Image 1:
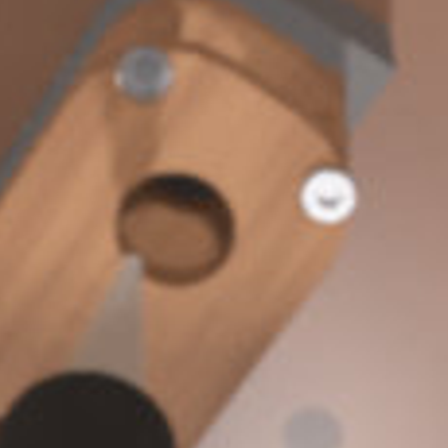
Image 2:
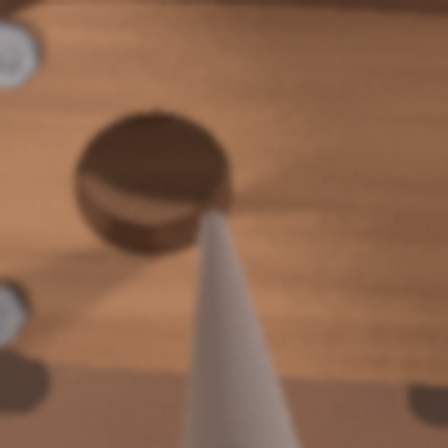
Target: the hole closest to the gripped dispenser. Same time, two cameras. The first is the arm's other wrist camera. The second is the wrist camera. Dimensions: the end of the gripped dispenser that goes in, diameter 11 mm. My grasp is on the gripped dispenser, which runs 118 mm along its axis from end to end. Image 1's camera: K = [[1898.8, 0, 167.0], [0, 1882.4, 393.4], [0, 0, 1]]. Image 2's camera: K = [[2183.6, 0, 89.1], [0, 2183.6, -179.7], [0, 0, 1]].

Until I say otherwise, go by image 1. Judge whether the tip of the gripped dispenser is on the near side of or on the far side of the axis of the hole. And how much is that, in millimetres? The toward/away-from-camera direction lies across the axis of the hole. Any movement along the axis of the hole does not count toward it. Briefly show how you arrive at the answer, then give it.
Image 1: tip at [132, 262], hole at [175, 230]
Image 2: tip at [213, 222], hole at [153, 184]
Let g be the gap along the axis, d the offset away from image 1's camera, and s the offset to the right in image 1
s ≈ -3.9 mm
In image 1 it looks 4.9 mm out along the axis: 0.32 g + 0.95 d + 0.03 s = 4.9
In image 2 it looks 3.6 mm out along the axis: 0.44 g - 0.19 d - 0.88 s = 3.6
Solving: g = 2.3 mm, d = 4.5 mm
Answer: far side, 4.5 mm
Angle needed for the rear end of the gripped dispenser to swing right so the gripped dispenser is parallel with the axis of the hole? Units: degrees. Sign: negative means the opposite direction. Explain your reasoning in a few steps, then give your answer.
Tip at [132, 262]
30 mm back along its center line: [109, 358]
If it were straight, that would be at [105, 357]
The difference has a component of 3.9 px right
At about 9.69 px/mm, that's 3.9 / 9.69 = 0.4 mm
Its rear end leans asin(0.4 / 30) = 1° that way, so its tip points left
Answer: -1
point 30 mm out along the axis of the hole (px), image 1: [154, 319]
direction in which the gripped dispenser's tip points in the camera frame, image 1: [0.06, -0.40, 0.92]
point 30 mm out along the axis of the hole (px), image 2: [164, 357]
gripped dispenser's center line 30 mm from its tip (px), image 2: [233, 398]
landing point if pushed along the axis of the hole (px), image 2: [212, 210]
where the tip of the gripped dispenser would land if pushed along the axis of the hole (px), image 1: [134, 255]
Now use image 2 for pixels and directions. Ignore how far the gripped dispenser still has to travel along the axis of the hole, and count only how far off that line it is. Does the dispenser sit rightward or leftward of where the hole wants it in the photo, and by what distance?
Rightward, 5.0 mm
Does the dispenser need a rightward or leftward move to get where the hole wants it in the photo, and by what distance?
Leftward, 5.0 mm
